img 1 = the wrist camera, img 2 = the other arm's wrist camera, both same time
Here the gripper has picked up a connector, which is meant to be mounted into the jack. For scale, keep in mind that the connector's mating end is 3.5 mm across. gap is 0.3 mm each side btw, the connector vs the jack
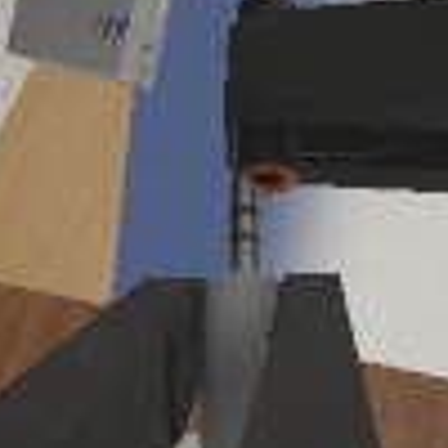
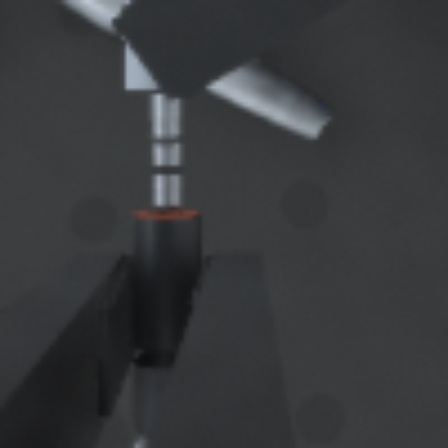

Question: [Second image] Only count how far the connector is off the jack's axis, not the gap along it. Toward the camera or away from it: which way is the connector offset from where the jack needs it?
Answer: Away
